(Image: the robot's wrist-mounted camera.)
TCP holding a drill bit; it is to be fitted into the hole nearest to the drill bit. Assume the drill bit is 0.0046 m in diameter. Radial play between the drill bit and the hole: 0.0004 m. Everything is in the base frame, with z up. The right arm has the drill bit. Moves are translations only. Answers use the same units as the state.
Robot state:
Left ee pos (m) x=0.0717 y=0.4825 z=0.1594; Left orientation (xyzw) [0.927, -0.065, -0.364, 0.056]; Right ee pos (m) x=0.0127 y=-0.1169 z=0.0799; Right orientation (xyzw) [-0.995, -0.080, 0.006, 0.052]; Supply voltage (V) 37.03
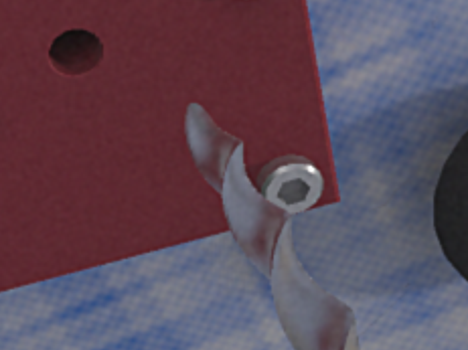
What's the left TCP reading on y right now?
0.4825 m
